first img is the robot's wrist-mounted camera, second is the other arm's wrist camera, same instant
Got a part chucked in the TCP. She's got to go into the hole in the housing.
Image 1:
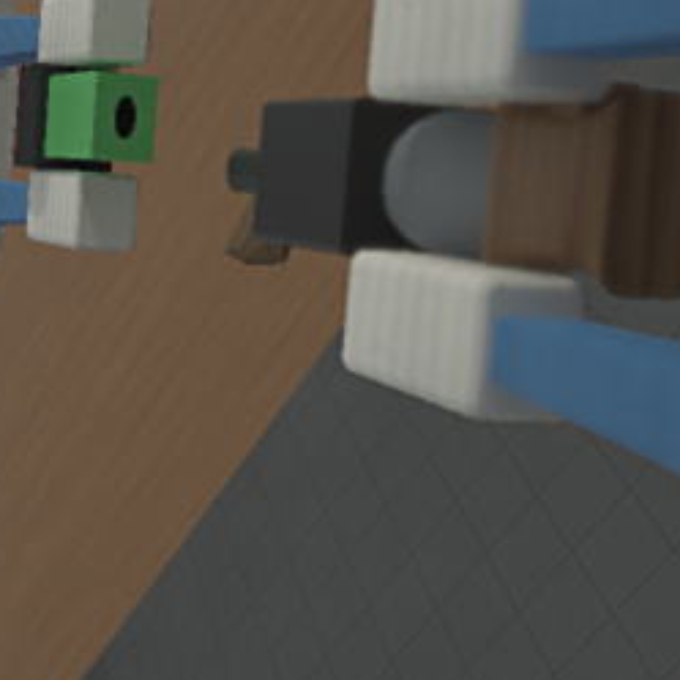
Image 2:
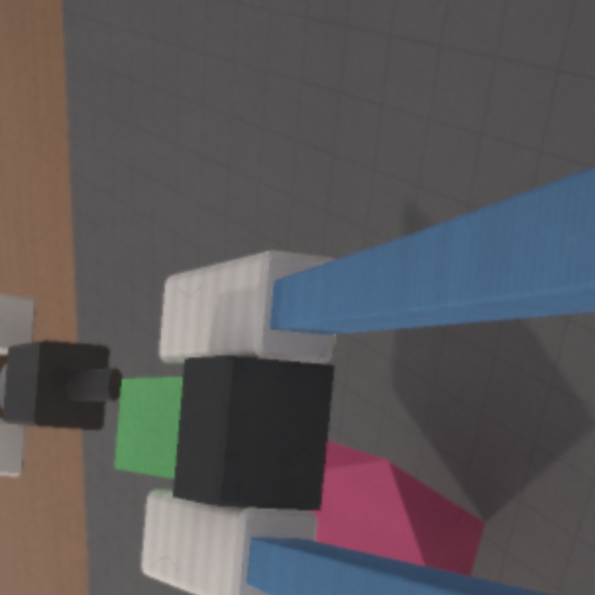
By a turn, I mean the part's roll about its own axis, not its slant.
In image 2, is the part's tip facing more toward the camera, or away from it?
Toward
